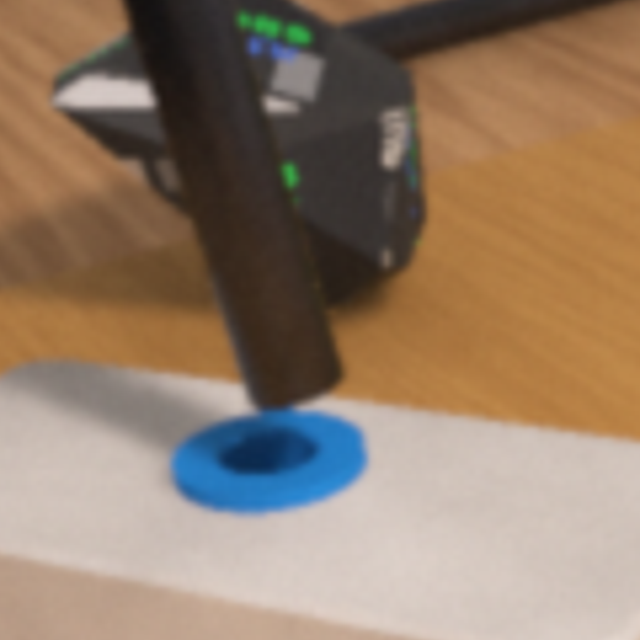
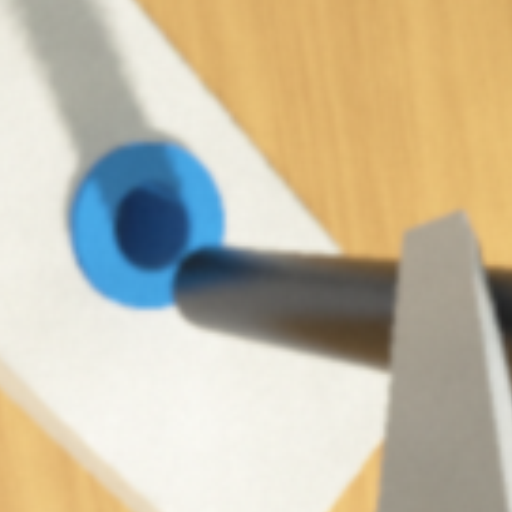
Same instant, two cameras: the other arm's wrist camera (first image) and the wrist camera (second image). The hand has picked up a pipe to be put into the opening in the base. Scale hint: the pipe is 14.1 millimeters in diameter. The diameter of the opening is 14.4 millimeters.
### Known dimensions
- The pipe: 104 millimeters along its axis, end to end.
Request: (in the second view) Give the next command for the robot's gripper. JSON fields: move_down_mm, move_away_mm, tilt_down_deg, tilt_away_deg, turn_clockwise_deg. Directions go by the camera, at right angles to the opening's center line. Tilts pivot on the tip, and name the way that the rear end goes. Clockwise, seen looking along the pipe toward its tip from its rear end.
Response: {"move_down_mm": -8.2, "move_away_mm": -5.2, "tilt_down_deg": 1, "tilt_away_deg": 9, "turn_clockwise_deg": 0}
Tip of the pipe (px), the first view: (296, 386)
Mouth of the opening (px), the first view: (268, 451)
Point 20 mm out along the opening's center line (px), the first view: (251, 323)
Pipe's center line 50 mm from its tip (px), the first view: (191, 44)
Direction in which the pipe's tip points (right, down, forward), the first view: [0.29, 0.86, 0.43]
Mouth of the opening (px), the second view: (153, 226)
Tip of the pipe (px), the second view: (212, 287)
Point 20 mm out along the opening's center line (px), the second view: (217, 235)
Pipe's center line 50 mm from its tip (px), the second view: (367, 312)
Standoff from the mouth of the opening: 13.1 mm
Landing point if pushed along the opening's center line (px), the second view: (171, 279)
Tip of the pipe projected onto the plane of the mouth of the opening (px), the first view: (306, 471)
